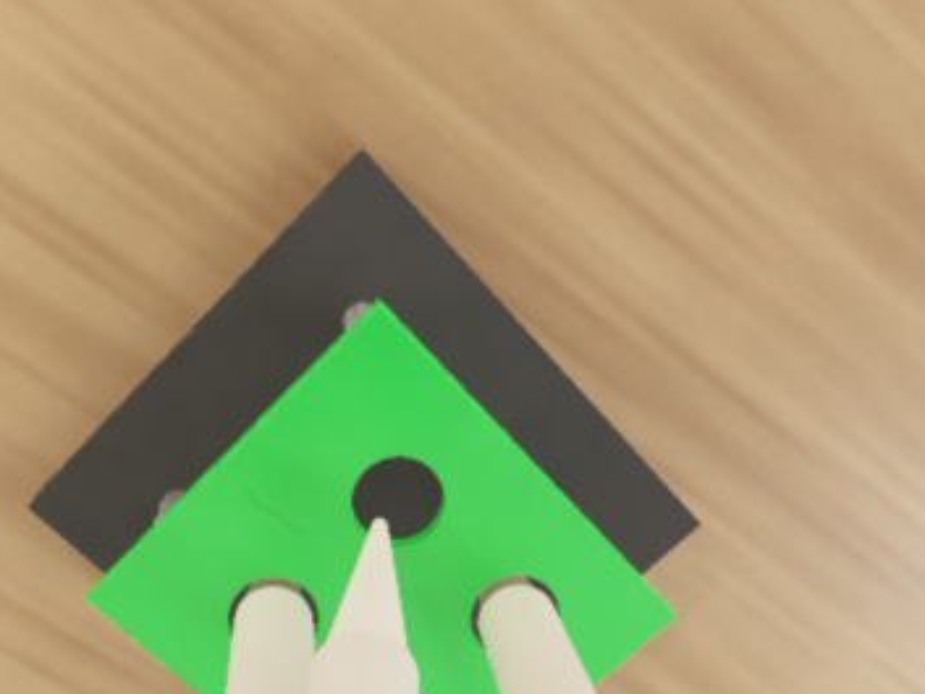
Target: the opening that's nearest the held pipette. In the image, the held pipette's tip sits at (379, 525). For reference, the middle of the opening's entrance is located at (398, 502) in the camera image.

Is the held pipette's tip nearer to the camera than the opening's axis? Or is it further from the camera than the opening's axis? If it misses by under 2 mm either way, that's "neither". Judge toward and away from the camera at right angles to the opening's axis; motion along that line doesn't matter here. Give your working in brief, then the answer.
Tip at (379, 525), opening at (398, 502)
Gap along the axis ≈ 5.7 mm
Pushed straight in, it lands at (376, 509)
Its miss has a component of 1.9 px further from the camera
Scale that way ≈ 8.6 px/mm
Offset = 1.9 / 8.6 = 0.2 mm
So: neither
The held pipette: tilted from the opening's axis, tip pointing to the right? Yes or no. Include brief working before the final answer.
Tip at (379, 525)
30 mm back along its center line: (366, 651)
If it were straight, that would be at (401, 639)
The difference has a component of 36.9 px to the left
At about 11.74 px/mm, that's 36.9 / 11.74 = 3.1 mm
Its back end leans asin(3.1 / 30) = 6° that way, so its tip points to the right
So: yes
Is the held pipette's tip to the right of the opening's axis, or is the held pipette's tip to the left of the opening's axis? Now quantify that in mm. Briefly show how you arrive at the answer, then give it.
Tip at (379, 525), opening at (398, 502)
Gap along the axis ≈ 5.7 mm
Pushed straight in, it lands at (376, 509)
Its miss has a component of 22.5 px to the left
Scale that way ≈ 9.01 px/mm
Offset = 22.5 / 9.01 = 2.5 mm
So: 2.5 mm left
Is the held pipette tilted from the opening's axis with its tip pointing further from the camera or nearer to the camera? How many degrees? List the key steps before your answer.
Tip at (379, 525)
30 mm back along its center line: (366, 651)
If it were straight, that would be at (401, 639)
The difference has a component of 5.2 px further from the camera
At about 10.67 px/mm, that's 5.2 / 10.67 = 0.5 mm
Its back end leans asin(0.5 / 30) = 1° that way, so its tip points nearer to the camera
So: 1° nearer
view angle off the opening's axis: 18°
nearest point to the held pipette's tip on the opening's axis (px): (402, 518)
